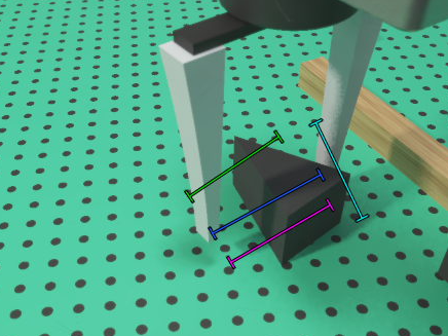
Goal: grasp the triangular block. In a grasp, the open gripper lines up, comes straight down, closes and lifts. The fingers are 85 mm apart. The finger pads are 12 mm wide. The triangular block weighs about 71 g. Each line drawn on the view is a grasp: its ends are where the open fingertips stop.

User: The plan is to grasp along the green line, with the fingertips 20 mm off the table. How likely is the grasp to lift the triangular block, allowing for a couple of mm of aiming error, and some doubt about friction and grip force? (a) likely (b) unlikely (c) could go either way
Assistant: a
